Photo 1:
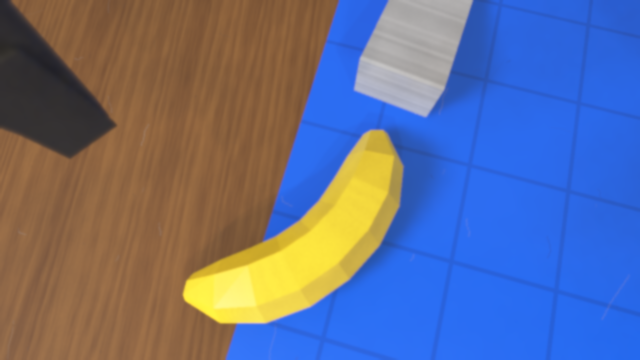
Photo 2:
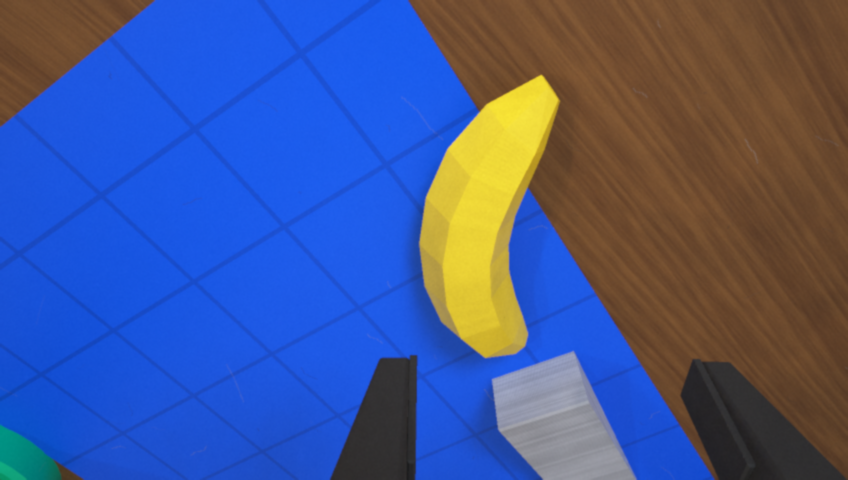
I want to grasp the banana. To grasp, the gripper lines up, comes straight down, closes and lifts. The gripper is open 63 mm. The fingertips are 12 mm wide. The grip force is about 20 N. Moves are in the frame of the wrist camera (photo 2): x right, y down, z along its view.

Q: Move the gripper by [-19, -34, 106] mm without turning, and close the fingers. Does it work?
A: Yes.

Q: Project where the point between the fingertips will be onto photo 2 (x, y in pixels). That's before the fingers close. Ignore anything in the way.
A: [449, 233]

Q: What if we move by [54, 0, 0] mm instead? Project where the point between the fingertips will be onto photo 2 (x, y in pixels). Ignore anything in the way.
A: [781, 374]

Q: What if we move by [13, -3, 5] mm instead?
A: [599, 357]

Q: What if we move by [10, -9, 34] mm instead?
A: [561, 316]
